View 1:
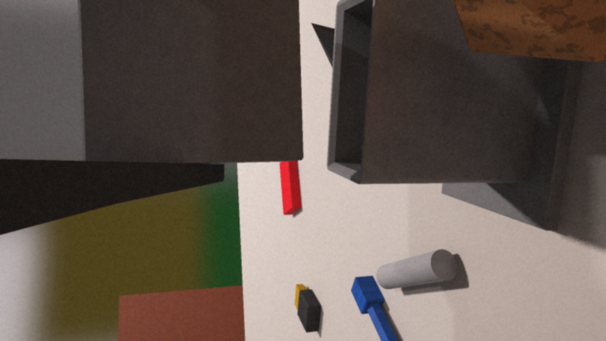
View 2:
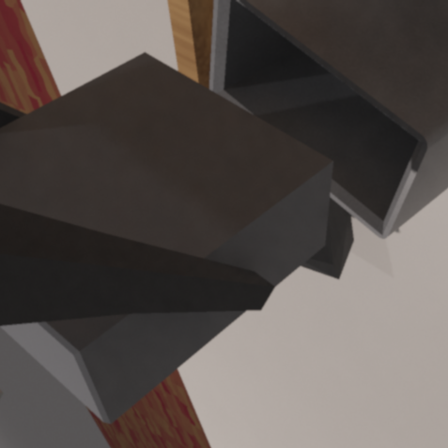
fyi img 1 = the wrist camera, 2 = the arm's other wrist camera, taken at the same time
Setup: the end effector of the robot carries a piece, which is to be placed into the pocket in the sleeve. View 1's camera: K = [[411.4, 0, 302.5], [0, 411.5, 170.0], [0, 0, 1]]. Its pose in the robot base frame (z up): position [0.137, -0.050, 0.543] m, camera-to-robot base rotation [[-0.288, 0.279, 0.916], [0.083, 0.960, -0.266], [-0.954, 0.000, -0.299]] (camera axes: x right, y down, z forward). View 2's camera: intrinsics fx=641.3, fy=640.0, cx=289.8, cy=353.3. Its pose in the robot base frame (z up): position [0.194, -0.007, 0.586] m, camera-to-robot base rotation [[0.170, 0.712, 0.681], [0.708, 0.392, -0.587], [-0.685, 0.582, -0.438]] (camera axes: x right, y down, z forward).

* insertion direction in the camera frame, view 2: [0.69, -0.58, 0.44]
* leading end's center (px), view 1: [292, 80]
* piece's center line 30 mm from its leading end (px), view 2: [133, 216]
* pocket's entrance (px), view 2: [303, 115]
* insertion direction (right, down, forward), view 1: [0.95, 0.00, 0.30]
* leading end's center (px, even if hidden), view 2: [237, 146]
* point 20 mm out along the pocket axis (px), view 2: [243, 153]
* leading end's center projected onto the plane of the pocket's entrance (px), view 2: [301, 107]

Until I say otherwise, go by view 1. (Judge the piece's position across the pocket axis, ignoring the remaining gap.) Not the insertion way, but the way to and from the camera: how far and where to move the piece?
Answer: 1.5 mm farther from the camera

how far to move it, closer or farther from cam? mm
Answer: farther, 1.5 mm

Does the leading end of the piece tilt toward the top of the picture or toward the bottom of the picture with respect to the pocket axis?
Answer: up

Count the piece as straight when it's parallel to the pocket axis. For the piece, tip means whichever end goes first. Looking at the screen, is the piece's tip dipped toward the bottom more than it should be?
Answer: No
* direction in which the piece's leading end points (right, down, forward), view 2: [0.66, -0.61, 0.44]

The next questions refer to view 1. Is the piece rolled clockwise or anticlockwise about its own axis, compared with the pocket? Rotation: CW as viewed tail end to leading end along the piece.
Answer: anticlockwise

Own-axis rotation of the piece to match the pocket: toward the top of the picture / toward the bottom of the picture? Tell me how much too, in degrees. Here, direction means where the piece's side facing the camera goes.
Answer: down, 10°
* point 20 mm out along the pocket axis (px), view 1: [293, 84]
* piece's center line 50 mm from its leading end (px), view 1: [131, 75]
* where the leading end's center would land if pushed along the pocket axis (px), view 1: [350, 84]
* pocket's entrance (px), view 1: [347, 87]

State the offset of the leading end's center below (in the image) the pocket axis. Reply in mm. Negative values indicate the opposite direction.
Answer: -1.2

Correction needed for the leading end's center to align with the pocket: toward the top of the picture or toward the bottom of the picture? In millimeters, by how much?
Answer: down, 1.2 mm

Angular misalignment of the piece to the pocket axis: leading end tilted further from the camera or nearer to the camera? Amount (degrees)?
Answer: 0°
